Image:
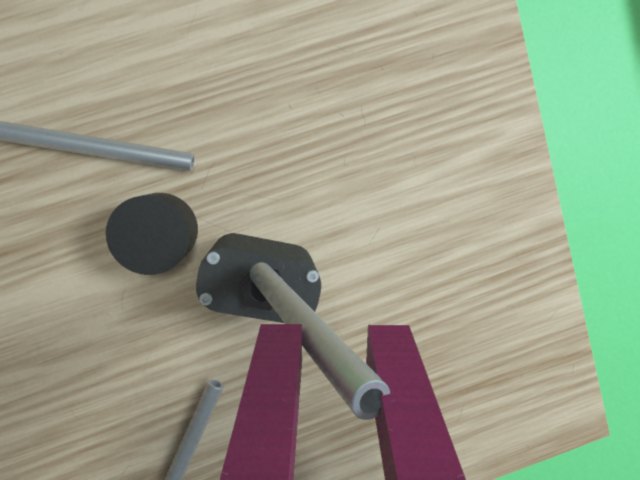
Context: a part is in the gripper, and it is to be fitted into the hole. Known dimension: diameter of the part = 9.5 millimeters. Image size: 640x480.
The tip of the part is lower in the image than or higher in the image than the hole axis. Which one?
Higher
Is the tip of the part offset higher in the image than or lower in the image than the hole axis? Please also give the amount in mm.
Higher, 9.0 mm
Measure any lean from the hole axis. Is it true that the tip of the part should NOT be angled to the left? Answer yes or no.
yes
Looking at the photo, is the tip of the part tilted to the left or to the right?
To the left.
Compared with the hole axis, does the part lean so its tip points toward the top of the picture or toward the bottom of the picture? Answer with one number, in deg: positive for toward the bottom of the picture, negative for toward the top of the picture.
-3
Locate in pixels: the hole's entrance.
(262, 289)
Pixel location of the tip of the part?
(260, 273)
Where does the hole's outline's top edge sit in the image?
(262, 277)
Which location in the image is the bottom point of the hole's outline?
(262, 301)
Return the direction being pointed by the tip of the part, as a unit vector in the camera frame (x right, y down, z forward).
[-0.36, -0.20, 0.91]
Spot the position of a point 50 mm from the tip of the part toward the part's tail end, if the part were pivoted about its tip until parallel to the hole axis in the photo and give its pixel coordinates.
(256, 310)
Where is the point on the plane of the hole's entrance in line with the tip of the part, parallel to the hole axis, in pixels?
(261, 270)
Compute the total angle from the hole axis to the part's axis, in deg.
15°
